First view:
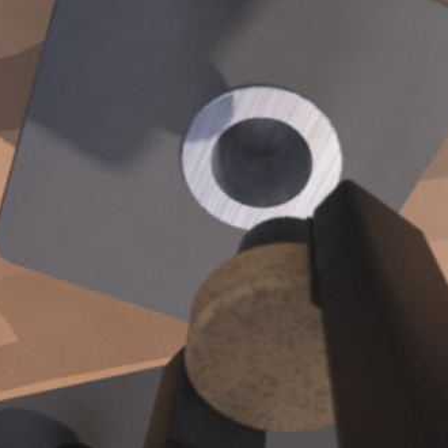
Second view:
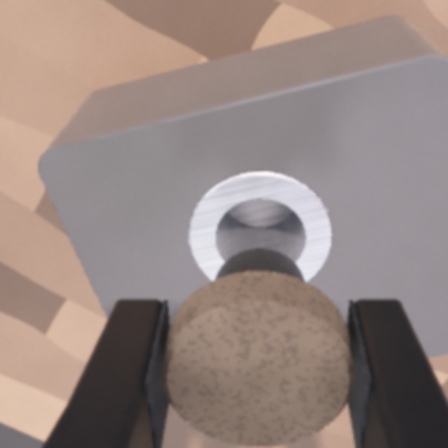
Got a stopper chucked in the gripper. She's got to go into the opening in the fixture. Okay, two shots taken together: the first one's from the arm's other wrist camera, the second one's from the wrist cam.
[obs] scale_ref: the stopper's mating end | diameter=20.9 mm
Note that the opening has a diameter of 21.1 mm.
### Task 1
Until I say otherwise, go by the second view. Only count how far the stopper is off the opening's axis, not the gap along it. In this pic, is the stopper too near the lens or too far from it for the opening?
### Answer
Too near
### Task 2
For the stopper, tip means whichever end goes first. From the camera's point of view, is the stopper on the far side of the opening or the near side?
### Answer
The near side
